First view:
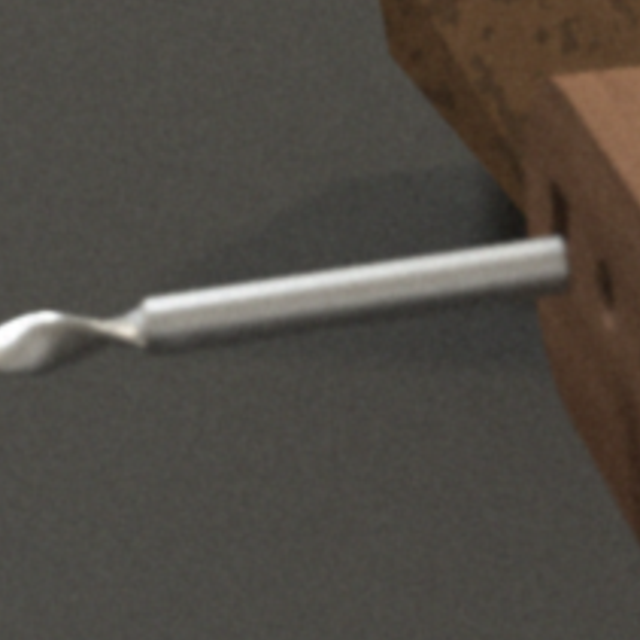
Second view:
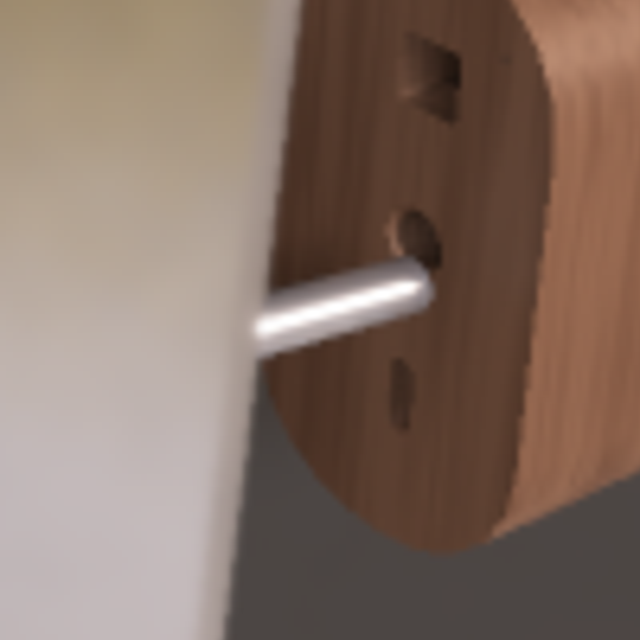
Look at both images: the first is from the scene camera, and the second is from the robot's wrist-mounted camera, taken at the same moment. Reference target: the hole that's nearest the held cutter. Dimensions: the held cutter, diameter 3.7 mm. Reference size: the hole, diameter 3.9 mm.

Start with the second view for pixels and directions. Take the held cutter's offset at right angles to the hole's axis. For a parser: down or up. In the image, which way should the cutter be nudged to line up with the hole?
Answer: up
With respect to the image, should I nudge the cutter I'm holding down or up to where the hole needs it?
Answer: up
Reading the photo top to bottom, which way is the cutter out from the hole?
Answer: Toward the bottom
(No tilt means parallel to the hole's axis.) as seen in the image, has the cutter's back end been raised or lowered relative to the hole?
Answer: it's been raised.
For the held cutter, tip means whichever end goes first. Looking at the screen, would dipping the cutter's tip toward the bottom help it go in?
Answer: No
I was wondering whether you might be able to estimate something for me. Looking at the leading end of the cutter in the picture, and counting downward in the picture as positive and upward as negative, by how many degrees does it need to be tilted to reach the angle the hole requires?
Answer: -5°
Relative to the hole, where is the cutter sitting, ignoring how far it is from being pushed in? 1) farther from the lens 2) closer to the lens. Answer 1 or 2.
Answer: 2
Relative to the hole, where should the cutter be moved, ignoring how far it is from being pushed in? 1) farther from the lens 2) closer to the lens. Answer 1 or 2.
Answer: 1
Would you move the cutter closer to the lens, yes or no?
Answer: No
